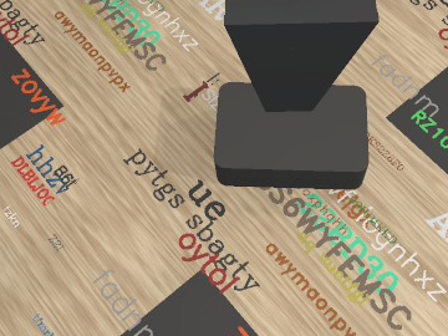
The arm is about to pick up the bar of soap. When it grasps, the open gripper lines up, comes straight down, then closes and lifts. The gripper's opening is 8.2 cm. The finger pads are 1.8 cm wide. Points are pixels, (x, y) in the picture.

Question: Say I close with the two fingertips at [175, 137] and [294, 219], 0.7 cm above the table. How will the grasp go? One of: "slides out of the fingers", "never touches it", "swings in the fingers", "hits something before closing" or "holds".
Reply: slides out of the fingers
